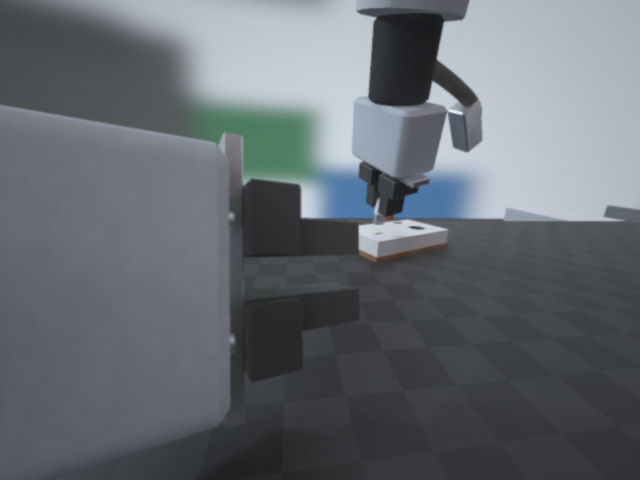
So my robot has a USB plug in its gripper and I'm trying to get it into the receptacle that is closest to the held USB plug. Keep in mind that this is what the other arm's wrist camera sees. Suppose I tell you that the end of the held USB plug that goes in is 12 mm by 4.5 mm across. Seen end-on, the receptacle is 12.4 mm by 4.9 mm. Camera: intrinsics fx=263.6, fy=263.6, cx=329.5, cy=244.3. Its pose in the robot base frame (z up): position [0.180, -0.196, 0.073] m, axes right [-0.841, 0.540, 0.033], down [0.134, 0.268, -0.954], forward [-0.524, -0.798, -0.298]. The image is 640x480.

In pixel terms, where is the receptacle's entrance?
(378, 233)
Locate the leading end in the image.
(378, 224)
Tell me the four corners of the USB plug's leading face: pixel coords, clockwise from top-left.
(372, 223), (381, 223), (383, 225), (374, 225)
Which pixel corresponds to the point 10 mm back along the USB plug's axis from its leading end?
(380, 215)
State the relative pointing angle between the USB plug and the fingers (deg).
16
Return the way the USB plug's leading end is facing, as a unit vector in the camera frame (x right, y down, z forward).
[-0.18, 0.89, 0.43]
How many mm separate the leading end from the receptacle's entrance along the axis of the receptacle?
12.0 mm
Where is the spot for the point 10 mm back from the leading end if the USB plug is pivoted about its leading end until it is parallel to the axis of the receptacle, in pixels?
(378, 215)
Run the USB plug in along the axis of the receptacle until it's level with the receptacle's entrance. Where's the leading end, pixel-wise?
(377, 234)
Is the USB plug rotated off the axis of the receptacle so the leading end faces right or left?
Left
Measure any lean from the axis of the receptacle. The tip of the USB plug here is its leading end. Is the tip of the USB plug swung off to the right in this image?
No.
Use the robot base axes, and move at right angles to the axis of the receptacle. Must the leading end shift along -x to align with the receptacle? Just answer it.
Yes
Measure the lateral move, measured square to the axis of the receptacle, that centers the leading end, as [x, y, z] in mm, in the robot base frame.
[-5.3, -3.3, 0.0]
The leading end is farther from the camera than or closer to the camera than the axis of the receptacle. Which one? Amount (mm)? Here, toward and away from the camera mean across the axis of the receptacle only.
Can't tell exactly from this view: somewhere between 21.0 mm closer and 1.0 mm closer. A closer look or another angle would help.
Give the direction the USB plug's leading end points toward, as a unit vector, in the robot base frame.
[0.04, -0.20, -0.98]
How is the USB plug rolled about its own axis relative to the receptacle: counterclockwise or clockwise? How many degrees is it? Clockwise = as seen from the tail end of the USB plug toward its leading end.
Hard to tell from this view: somewhere between 39° clockwise and 3° counterclockwise. I'd look again from closer, or from another side.
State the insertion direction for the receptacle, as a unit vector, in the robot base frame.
[0.00, 0.00, -1.00]
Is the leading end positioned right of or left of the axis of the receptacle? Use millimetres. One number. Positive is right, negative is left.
-1.6
